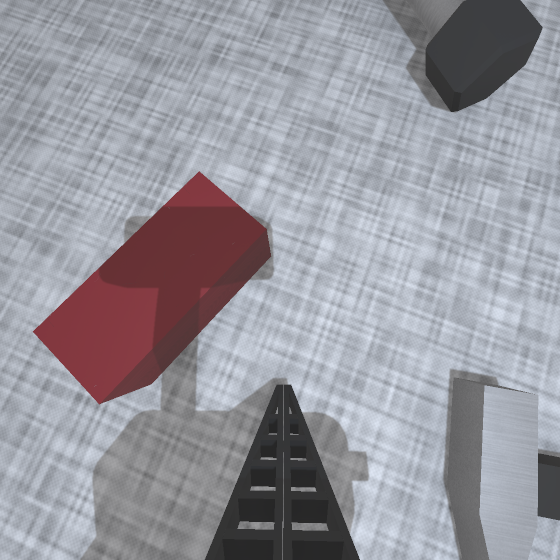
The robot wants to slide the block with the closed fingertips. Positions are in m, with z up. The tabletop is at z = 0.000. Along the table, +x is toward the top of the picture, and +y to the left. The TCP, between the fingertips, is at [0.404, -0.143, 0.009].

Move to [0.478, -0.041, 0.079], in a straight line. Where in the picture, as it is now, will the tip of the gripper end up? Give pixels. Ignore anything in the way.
[15, 218]

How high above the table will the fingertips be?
0.079 m

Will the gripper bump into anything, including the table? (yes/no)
yes
